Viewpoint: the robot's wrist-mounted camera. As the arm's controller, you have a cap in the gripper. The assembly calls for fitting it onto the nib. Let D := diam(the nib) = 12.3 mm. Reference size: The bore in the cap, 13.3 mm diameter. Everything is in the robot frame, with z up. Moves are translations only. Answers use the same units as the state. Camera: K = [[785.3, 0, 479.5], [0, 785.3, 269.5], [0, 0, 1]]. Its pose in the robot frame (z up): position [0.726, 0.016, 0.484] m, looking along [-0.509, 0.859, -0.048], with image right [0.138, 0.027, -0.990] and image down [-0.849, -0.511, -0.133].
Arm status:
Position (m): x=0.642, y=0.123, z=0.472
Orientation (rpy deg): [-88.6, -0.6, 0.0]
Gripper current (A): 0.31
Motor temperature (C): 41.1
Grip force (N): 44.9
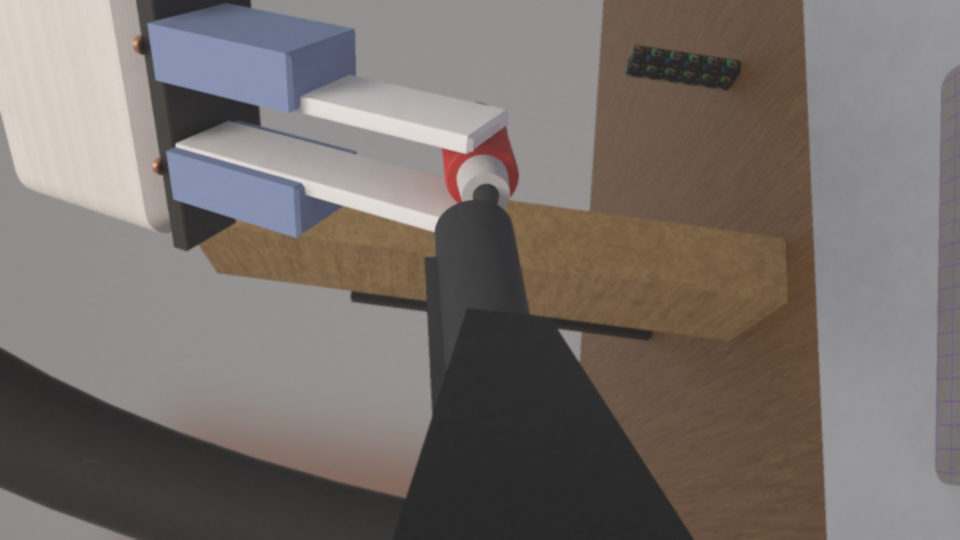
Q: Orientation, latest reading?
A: [-88.6, -0.6, 0.0]
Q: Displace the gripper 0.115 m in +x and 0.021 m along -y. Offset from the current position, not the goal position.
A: x=0.115, y=-0.021, z=0.000
